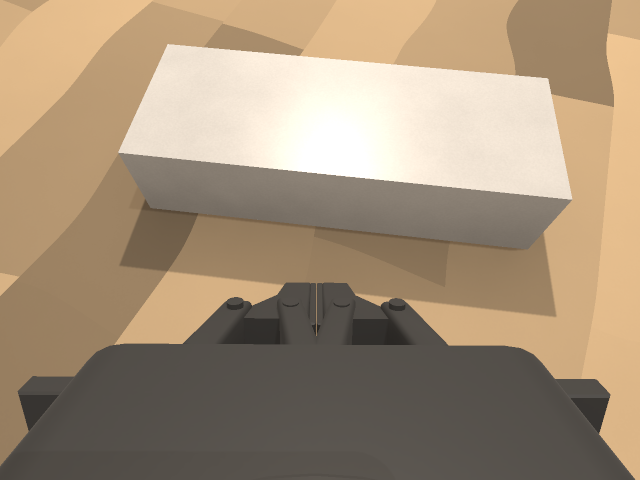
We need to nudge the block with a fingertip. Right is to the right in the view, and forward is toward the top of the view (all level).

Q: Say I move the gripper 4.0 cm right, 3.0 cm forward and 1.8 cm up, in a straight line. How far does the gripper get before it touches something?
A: All the way

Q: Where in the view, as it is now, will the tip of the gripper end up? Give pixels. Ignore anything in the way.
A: (441, 204)

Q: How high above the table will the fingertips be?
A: 4.3 cm

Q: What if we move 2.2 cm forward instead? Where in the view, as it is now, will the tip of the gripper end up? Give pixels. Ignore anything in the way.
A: (316, 253)

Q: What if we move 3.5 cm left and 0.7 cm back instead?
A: (204, 334)

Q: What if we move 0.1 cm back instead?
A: (316, 315)

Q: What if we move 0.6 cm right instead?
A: (334, 313)

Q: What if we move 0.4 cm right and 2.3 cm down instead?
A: (325, 334)
